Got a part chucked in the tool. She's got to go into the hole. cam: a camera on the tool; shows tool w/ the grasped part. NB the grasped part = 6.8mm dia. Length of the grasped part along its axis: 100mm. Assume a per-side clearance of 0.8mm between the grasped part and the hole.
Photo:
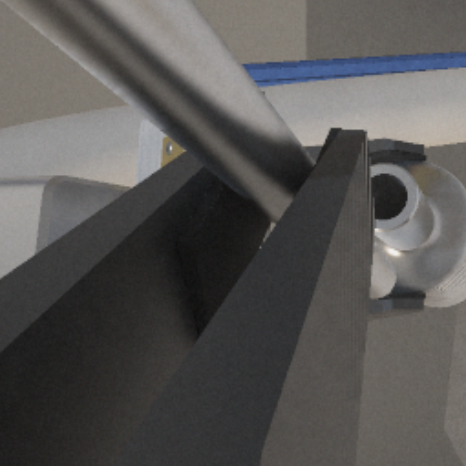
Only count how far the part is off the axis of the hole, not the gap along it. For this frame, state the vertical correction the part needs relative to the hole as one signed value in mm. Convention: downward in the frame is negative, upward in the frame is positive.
+14.8 mm

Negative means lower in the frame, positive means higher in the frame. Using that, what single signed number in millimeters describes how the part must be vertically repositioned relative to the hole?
+14.8 mm

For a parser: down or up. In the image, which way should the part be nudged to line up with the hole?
up

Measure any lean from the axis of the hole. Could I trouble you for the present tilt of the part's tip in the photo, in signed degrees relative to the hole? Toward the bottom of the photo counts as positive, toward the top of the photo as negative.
+5°

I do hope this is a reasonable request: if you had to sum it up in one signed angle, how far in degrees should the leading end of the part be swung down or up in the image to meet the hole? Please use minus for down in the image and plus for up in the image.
+5°
